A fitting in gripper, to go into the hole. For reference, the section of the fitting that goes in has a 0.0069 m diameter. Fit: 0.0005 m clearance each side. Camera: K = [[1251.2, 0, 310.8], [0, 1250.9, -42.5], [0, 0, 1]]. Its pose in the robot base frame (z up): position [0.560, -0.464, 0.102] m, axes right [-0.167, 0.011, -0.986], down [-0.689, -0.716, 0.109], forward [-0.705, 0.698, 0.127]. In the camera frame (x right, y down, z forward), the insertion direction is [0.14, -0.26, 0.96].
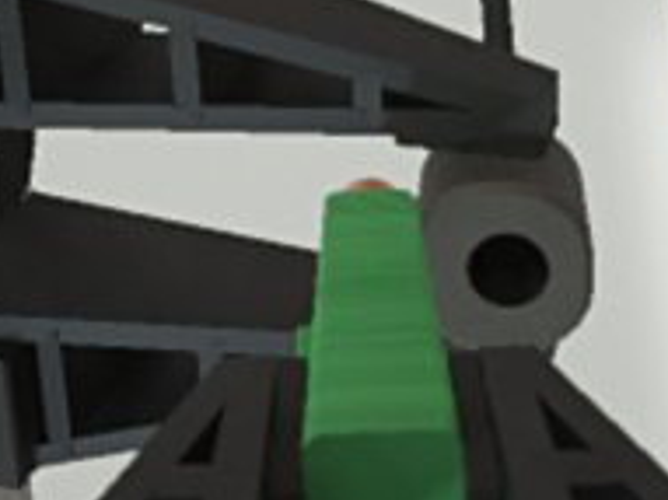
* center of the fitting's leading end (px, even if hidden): (369, 204)
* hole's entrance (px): (507, 270)
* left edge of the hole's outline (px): (467, 265)
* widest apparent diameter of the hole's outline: 81 px
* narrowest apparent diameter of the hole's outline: 72 px
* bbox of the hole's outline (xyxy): [467, 234, 548, 306]
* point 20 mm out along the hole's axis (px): (510, 390)
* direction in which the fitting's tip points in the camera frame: [0.02, -0.25, 0.97]
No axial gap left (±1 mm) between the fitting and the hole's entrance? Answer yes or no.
yes
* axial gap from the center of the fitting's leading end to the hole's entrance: 0.5 mm
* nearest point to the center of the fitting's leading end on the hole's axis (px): (507, 273)
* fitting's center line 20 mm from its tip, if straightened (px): (346, 312)
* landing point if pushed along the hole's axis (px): (370, 202)
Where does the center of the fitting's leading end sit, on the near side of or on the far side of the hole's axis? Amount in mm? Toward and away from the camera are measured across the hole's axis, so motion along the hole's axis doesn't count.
5.6 mm to the near side
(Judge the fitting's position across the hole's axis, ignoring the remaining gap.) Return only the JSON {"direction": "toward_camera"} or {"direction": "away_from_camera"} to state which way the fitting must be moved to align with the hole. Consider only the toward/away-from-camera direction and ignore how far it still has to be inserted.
{"direction": "away_from_camera"}
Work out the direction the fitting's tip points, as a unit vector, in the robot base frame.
[-0.52, 0.85, 0.07]
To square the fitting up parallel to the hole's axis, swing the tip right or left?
right
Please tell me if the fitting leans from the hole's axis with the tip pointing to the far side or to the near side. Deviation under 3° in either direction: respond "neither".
neither
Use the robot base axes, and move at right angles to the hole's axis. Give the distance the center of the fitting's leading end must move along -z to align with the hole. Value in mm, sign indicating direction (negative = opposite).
12.6
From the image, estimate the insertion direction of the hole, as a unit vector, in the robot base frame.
[-0.52, 0.85, -0.04]
